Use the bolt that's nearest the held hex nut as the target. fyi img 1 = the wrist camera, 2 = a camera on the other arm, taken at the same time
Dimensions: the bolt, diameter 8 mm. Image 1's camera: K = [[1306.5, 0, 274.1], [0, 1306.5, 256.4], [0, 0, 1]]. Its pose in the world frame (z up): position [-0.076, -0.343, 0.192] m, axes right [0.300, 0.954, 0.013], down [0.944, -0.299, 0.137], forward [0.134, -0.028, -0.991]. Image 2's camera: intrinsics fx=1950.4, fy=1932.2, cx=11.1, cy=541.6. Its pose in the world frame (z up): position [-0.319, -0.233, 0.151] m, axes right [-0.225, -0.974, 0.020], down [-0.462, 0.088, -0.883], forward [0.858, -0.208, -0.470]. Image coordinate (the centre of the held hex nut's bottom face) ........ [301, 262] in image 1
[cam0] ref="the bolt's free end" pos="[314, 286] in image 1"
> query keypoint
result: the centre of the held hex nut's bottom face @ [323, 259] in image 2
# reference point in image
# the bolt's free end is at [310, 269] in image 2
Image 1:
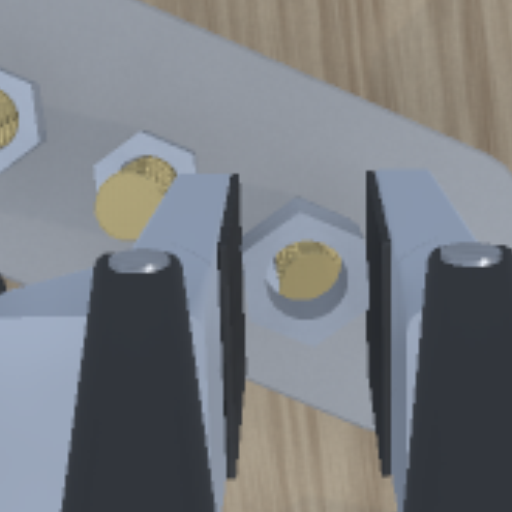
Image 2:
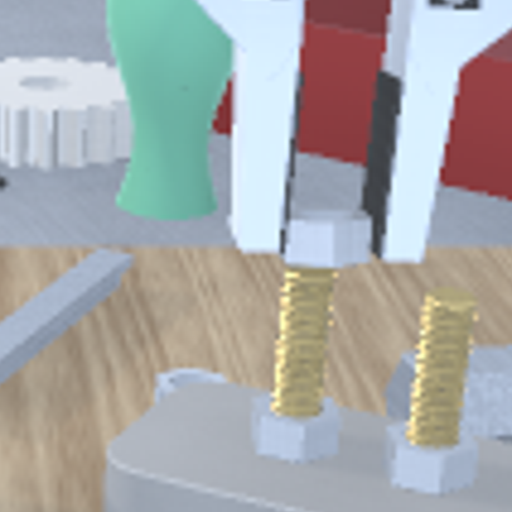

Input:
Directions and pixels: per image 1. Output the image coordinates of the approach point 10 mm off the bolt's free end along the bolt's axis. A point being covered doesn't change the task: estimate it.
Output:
[318, 301]
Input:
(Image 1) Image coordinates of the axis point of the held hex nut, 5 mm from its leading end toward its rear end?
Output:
[305, 275]
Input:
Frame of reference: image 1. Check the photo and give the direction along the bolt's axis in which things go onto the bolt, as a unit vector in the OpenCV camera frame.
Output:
[-0.01, -0.14, 0.99]
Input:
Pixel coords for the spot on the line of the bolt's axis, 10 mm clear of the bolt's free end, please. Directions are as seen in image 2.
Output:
[316, 207]
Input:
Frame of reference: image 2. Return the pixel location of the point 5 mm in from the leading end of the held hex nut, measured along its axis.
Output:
[324, 226]
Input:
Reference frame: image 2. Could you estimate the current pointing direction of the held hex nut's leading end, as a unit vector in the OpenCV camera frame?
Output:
[0.01, 0.94, 0.34]
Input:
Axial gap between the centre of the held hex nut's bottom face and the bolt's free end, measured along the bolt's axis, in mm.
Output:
3 mm
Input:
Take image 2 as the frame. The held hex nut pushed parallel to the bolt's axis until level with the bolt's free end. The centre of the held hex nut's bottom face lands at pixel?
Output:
[321, 277]
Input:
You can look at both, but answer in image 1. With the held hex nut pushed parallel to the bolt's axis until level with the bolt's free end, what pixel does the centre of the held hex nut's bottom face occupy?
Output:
[301, 258]
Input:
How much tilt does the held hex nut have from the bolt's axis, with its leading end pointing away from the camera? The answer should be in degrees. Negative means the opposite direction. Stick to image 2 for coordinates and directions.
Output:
-8
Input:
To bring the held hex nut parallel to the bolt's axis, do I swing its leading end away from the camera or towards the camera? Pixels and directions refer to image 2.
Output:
away
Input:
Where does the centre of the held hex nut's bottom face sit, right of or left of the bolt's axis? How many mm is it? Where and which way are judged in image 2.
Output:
right, 2 mm
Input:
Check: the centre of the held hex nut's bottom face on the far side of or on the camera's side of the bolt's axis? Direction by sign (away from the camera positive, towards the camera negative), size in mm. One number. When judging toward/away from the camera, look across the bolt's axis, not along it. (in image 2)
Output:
-3
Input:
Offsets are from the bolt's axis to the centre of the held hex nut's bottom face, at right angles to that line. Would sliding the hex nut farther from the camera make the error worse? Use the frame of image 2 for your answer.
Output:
No
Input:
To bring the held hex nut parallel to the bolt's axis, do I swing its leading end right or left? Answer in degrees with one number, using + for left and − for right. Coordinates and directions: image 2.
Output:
3
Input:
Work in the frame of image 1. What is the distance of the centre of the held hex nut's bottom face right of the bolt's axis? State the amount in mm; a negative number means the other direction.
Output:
-1
